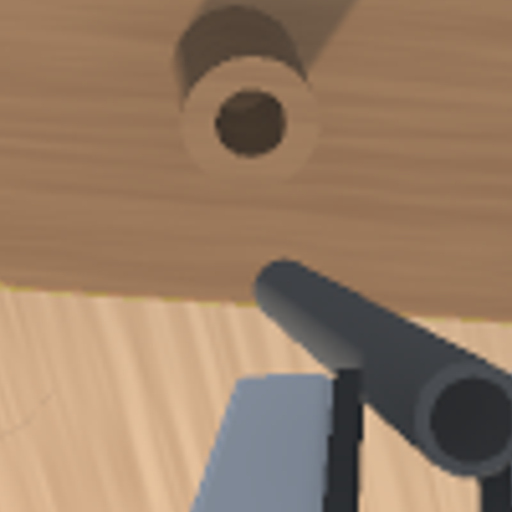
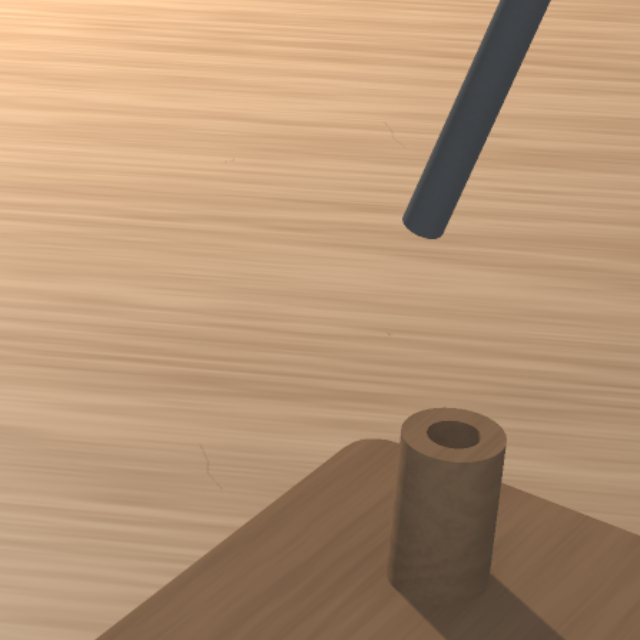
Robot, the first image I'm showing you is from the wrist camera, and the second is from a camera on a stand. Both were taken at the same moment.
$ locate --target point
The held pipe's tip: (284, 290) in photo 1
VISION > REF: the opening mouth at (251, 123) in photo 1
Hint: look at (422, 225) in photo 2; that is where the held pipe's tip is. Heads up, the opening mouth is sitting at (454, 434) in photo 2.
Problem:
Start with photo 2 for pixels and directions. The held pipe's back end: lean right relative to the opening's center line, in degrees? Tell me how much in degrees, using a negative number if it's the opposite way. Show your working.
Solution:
Leading end at (422, 225)
30 mm back along its center line: (497, 62)
If it were straight, that would be at (442, 40)
The difference has a component of 56.5 px right
At about 6.91 px/mm, that's 56.5 / 6.91 = 8.2 mm
Its back end leans asin(8.2 / 30) = 16° that way, so its leading end points left
=> +16
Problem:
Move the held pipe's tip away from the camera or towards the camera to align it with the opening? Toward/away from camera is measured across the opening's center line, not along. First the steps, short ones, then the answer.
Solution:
Photo 2: leading end at (422, 225), opening at (454, 434)
Photo 1: leading end at (284, 290), opening at (251, 123)
Let g be the gap along the axis, d the offset away from photo 2's camera, and s the offset to the right in photo 2
s ≈ -8.3 mm
In photo 2 it looks 30.5 mm out along the axis: 0.86 g + 0.5 d + 0.01 s = 30.5
In photo 1 it looks -1.5 mm across the axis (right is positive): -1.0 d - 0.09 s = -1.5
Solving: g = 34.3 mm, d = 2.2 mm
=> Towards
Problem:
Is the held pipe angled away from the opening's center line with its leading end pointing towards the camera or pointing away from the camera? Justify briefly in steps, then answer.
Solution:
If it were straight, the held pipe would be seen about 64° from end-on
It's seen about 59° from end-on
Its back end leans 64 - 59 = 5° towards the camera, so its leading end points away from the camera
=> Away
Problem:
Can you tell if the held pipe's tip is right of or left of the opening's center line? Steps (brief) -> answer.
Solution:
Leading end at (422, 225), opening at (454, 434)
Gap along the axis ≈ 34.1 mm
Pushed straight in, it lands at (401, 421)
Its miss has a component of 53.4 px left
Scale that way ≈ 6.44 px/mm
Offset = 53.4 / 6.44 = 8.3 mm
=> Left
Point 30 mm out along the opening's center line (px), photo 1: (273, 202)
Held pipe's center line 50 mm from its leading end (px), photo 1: (337, 327)
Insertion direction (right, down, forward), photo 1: [-0.15, -0.29, 0.95]
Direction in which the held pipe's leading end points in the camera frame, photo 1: [-0.14, 0.00, 0.99]
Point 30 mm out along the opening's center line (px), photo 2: (474, 262)
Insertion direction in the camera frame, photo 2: [-0.09, 0.90, 0.43]
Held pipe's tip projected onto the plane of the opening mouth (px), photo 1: (258, 191)
